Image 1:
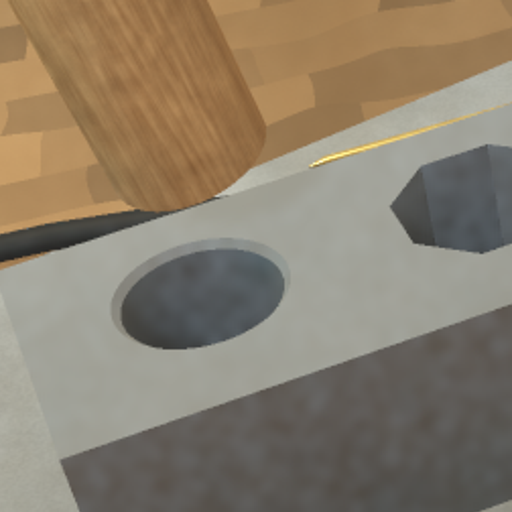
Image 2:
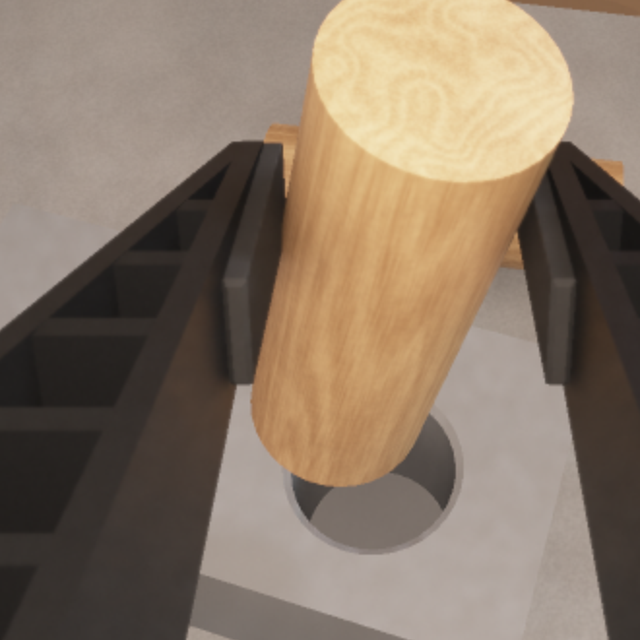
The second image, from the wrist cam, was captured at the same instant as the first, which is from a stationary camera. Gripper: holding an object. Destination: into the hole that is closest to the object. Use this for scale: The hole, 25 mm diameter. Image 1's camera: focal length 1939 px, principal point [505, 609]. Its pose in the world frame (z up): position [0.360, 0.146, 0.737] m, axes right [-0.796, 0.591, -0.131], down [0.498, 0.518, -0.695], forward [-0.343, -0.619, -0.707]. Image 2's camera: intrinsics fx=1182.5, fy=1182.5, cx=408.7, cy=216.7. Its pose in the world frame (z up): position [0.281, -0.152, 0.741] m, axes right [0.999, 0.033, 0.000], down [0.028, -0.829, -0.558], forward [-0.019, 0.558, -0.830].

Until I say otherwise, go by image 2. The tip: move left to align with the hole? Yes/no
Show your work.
Tip at [337, 404], hole at [373, 465]
Gap along the axis ≈ 21.7 mm
Pushed straight in, it lands at [344, 465]
Its miss has a component of 28.5 px left
Scale that way ≈ 6.63 px/mm
Offset = 28.5 / 6.63 = 4.3 mm
=> No
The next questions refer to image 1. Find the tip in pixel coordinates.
[188, 154]
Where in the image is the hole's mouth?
[200, 291]
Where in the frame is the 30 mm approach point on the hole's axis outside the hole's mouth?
[148, 115]
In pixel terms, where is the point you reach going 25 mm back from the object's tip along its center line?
[113, 9]
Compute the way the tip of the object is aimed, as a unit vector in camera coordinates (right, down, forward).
[0.27, 0.59, 0.76]
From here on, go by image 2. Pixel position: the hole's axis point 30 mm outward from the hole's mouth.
[367, 376]
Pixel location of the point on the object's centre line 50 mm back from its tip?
[404, 196]
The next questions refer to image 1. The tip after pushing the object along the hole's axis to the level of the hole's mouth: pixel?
[224, 278]
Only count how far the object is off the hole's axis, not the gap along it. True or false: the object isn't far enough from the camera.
False
